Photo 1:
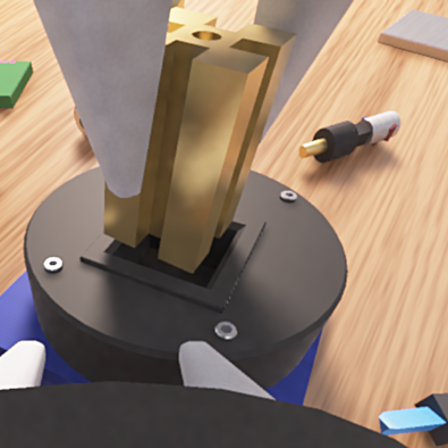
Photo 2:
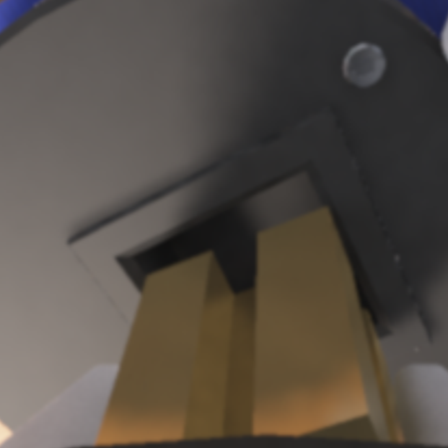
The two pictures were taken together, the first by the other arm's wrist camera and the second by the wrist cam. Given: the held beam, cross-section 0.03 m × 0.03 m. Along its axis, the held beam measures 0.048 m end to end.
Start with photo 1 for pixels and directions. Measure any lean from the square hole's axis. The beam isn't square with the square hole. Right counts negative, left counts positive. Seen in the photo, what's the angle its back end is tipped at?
-3°
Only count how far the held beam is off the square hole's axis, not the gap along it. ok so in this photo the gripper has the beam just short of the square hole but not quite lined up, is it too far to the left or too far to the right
too far to the left
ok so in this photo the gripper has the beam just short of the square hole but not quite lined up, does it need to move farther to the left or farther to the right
farther to the right
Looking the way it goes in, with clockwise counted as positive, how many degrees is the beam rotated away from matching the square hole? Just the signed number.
+4
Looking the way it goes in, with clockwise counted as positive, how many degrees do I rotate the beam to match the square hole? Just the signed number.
-4
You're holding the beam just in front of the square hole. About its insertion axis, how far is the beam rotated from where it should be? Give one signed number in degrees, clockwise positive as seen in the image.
+4°
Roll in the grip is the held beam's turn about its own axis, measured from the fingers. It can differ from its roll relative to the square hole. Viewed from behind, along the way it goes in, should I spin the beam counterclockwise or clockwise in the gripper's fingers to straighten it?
clockwise
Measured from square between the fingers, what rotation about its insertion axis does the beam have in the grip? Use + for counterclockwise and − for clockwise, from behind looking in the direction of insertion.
22°
